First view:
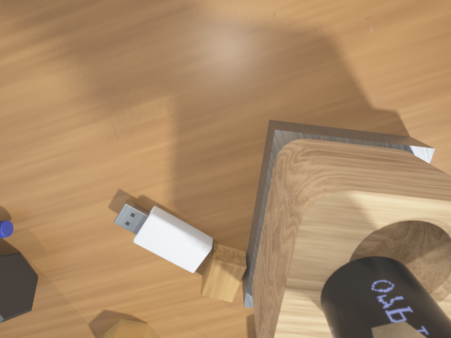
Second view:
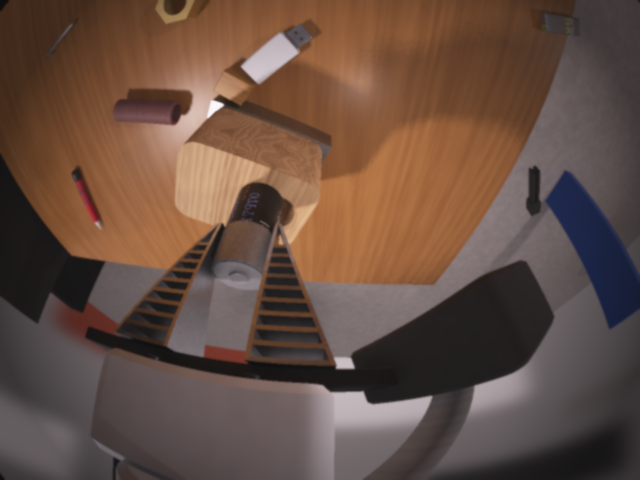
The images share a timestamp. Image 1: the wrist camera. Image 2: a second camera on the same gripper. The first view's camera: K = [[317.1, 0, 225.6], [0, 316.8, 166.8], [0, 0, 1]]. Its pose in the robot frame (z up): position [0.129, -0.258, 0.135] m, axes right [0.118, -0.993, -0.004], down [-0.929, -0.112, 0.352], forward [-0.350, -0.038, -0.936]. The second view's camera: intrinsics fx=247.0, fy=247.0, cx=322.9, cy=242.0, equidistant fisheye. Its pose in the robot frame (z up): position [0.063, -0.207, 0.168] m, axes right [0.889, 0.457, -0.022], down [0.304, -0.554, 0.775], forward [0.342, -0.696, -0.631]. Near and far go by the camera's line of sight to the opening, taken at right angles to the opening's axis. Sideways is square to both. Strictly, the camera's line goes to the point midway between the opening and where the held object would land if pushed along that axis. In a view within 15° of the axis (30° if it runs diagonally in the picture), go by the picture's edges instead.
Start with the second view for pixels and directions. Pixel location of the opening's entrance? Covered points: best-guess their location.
(270, 214)

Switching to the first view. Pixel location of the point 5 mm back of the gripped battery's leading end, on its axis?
(375, 308)

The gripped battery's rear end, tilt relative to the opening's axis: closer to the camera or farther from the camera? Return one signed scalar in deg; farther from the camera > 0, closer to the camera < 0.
1

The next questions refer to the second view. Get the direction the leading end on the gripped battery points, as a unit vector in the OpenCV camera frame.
[0.04, -0.78, 0.63]

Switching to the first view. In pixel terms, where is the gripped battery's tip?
(367, 294)

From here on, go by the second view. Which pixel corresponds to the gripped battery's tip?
(260, 200)

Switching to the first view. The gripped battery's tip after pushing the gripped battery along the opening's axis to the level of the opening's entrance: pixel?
(366, 293)

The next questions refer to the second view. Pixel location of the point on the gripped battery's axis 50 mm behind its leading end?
(238, 276)

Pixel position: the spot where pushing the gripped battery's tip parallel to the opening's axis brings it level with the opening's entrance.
(260, 199)

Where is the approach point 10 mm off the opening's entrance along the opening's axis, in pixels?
(267, 226)

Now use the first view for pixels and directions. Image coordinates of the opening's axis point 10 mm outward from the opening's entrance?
(428, 296)

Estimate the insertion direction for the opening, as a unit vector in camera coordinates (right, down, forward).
[0.00, -0.35, 0.94]

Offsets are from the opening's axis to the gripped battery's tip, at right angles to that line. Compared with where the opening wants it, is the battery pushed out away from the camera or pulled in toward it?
Pushed out

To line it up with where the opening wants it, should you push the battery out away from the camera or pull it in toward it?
Pull in

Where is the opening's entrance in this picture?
(406, 269)
